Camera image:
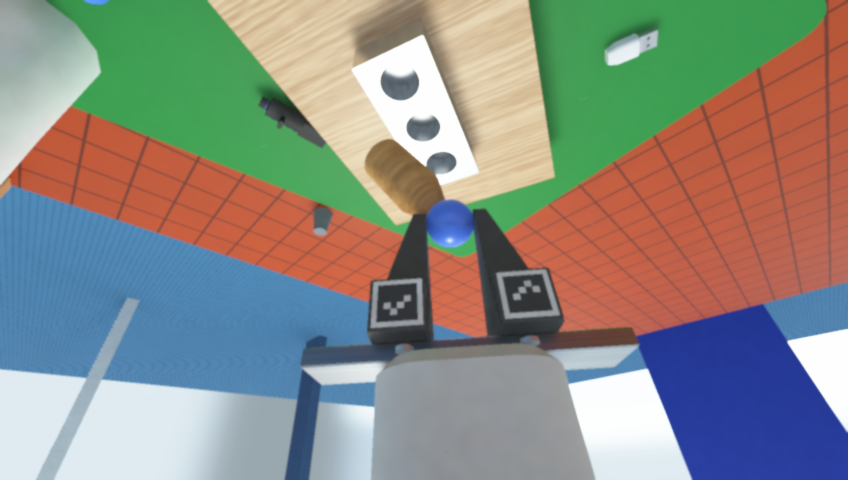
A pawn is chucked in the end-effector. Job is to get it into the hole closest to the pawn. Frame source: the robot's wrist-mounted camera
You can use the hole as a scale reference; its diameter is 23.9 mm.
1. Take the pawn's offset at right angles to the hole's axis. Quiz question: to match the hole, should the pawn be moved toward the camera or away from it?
Toward it

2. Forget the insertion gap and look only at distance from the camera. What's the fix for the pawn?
Move it toward the camera.

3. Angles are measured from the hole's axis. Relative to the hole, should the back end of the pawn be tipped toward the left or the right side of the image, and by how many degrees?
Toward the left side, 33 degrees

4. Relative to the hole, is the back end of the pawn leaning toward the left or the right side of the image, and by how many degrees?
Toward the right side, 33 degrees

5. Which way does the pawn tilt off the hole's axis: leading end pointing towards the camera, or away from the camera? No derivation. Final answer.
away

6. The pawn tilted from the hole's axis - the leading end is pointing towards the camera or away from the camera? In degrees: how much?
8° away
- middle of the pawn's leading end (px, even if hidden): (383, 159)
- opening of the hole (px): (399, 83)
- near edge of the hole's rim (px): (400, 62)
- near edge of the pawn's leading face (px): (382, 140)
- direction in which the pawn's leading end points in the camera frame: [-0.58, -0.63, 0.51]
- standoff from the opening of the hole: 60.0 mm
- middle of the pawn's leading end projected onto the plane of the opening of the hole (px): (386, 90)
